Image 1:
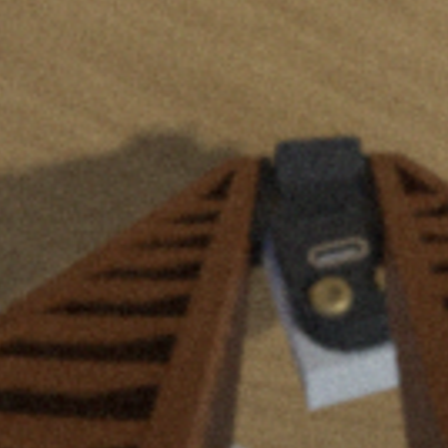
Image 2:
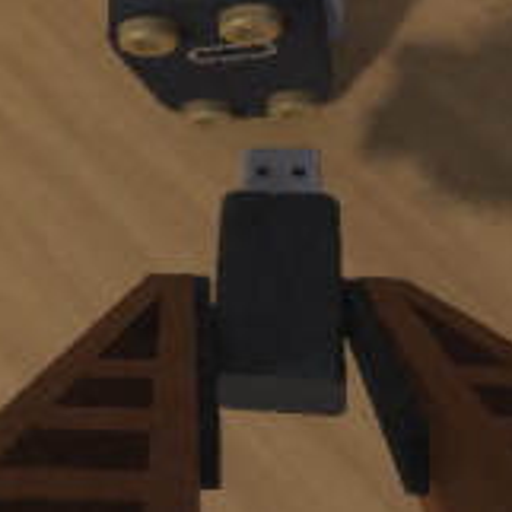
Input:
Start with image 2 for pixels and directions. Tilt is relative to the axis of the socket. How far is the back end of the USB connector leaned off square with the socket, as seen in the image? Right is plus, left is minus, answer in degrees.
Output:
-4°

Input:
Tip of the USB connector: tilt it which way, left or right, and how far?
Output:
4° to the left

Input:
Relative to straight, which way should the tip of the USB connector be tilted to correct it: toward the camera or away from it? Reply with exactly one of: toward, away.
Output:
toward

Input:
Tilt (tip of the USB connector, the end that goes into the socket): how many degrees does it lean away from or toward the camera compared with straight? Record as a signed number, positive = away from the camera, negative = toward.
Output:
22°

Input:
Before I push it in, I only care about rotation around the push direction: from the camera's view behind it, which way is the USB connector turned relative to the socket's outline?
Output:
Clockwise

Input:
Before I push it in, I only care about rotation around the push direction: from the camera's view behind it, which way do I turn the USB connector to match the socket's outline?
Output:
Counterclockwise

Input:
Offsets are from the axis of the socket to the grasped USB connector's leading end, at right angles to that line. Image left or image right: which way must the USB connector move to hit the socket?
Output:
Image left

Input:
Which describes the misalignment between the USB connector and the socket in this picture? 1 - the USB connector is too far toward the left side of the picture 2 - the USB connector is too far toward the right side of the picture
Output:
2
